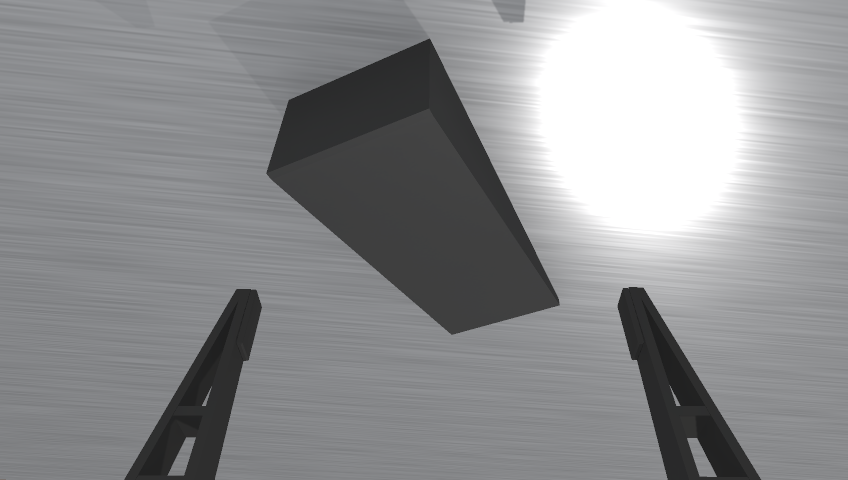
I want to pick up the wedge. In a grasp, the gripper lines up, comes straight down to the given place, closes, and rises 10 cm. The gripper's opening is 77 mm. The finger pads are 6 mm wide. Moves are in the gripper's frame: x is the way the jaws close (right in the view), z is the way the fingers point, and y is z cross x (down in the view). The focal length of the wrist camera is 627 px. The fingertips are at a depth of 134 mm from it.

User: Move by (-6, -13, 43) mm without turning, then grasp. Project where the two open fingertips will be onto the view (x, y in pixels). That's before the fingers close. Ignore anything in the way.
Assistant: (258, 134) and (567, 131)

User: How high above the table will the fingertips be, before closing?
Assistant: 12 mm

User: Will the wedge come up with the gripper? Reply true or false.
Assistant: true

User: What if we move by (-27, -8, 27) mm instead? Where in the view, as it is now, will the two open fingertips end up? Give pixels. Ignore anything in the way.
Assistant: (160, 189) and (484, 186)

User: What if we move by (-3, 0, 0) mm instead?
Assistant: (246, 298) and (605, 296)

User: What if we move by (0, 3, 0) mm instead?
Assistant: (262, 307) and (616, 306)

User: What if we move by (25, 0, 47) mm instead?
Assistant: (388, 163) and (678, 160)

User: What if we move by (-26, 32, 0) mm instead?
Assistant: (183, 380) and (489, 379)

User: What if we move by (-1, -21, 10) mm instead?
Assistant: (244, 193) and (624, 190)

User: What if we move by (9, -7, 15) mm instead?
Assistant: (305, 226) and (651, 224)

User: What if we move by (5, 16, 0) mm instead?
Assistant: (294, 341) and (627, 341)
